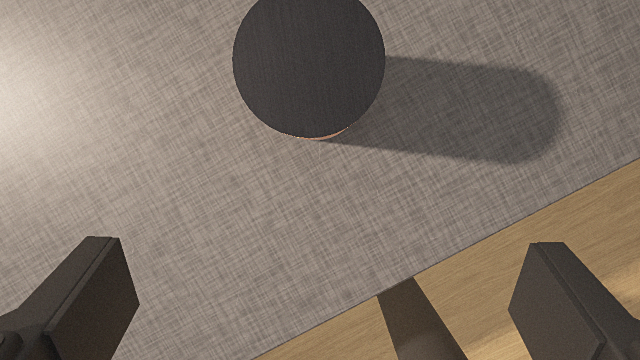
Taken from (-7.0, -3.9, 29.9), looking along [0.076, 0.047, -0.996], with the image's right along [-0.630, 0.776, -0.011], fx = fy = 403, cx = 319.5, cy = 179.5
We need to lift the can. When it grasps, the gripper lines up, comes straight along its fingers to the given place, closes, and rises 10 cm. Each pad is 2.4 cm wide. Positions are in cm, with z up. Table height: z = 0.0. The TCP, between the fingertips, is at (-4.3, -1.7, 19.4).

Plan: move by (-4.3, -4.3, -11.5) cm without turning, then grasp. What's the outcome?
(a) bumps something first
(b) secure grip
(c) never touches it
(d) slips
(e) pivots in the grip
b
